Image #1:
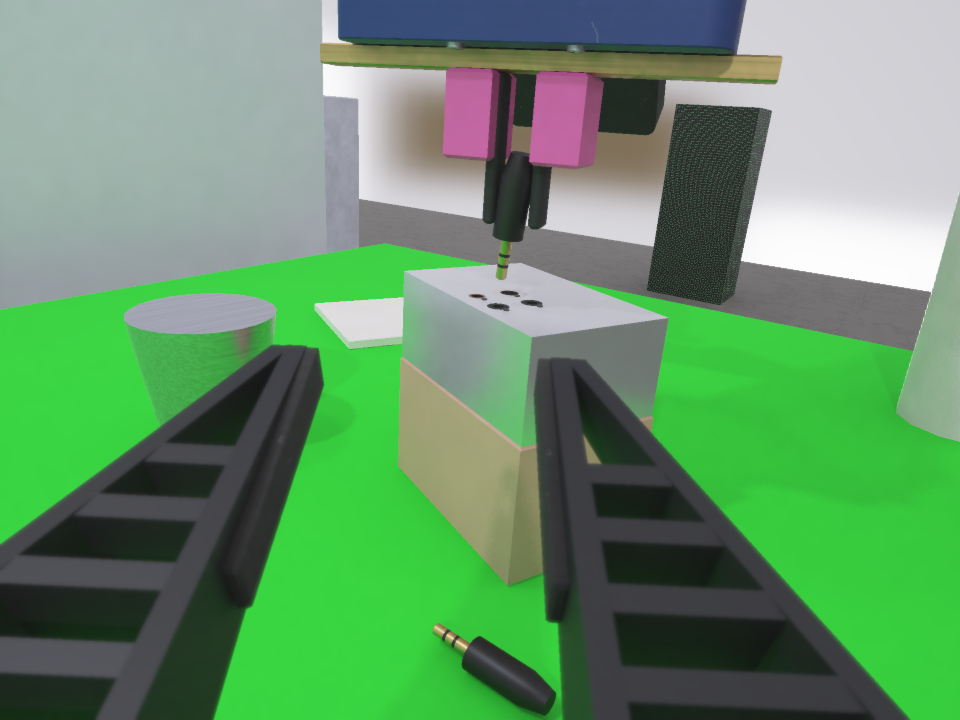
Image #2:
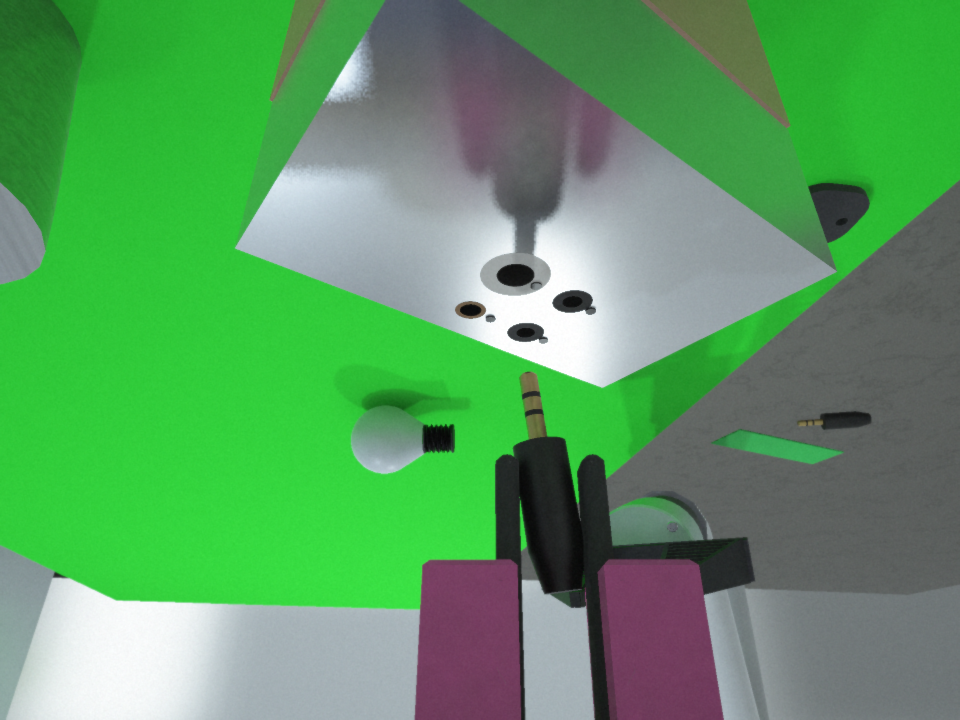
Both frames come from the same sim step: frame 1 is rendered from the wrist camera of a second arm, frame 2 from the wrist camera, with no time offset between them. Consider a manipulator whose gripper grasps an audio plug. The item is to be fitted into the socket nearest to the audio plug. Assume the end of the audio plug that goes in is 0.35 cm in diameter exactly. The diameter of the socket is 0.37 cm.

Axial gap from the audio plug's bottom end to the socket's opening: 9.3 mm
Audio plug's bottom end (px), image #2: (527, 374)

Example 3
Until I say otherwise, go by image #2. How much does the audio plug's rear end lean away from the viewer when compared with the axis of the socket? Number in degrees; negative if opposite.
6
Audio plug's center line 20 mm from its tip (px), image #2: (544, 477)
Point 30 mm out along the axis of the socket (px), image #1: (505, 213)
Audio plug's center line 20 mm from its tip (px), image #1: (510, 217)
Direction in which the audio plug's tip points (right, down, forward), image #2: [-0.12, -0.91, 0.40]
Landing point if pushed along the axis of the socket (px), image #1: (498, 306)
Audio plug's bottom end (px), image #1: (500, 278)
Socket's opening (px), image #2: (525, 332)
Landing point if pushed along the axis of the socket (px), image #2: (526, 332)
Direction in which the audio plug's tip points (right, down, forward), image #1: [-0.14, 0.87, 0.47]

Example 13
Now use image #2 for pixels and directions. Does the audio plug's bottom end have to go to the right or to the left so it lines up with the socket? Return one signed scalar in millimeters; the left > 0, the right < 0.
0.1

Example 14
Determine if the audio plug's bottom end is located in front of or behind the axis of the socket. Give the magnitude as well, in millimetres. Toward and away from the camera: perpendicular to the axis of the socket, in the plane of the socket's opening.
0.1 mm behind
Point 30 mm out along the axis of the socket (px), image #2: (530, 478)
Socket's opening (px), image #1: (498, 306)
